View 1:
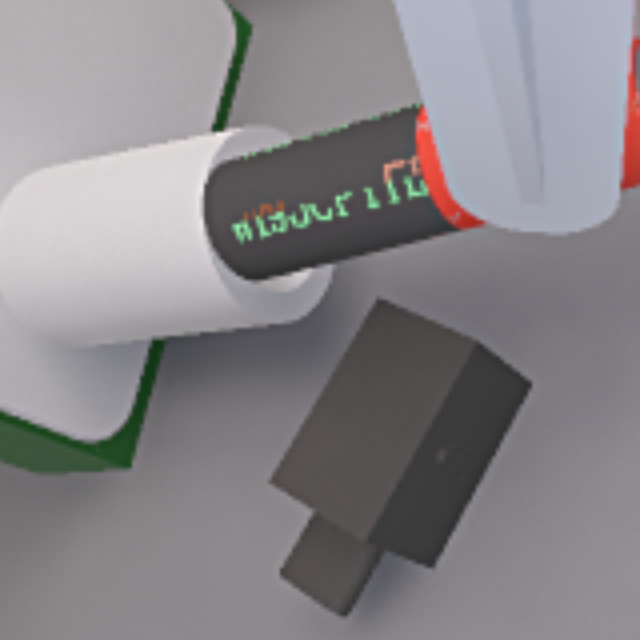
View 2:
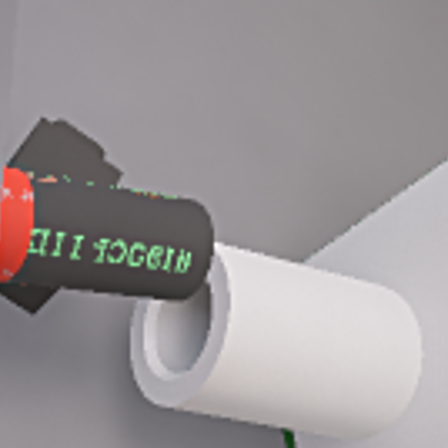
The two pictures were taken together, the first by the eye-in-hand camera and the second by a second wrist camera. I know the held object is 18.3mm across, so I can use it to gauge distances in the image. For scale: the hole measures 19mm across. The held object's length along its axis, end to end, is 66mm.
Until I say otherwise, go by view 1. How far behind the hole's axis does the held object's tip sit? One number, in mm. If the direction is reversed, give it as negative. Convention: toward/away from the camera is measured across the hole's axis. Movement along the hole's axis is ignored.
-14.1
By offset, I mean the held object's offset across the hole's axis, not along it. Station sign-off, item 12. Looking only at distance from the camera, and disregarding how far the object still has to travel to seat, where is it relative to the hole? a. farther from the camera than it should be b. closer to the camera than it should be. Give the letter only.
b
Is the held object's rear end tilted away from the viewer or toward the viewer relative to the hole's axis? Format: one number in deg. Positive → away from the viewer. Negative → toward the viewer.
4
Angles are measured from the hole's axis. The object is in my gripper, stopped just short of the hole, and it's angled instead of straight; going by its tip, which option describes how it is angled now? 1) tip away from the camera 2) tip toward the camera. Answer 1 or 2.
2
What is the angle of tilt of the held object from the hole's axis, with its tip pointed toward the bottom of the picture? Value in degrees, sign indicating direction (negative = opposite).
5
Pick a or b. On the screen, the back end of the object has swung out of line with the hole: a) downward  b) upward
b
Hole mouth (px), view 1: (275, 223)
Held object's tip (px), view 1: (244, 221)
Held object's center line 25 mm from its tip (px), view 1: (390, 181)
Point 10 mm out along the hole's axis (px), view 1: (326, 215)
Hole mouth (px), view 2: (176, 321)
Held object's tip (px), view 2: (183, 250)
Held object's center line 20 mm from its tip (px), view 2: (86, 236)
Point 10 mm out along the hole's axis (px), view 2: (130, 311)
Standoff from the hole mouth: 6.0 mm
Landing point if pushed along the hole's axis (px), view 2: (210, 257)
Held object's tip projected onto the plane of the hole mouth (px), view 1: (212, 226)
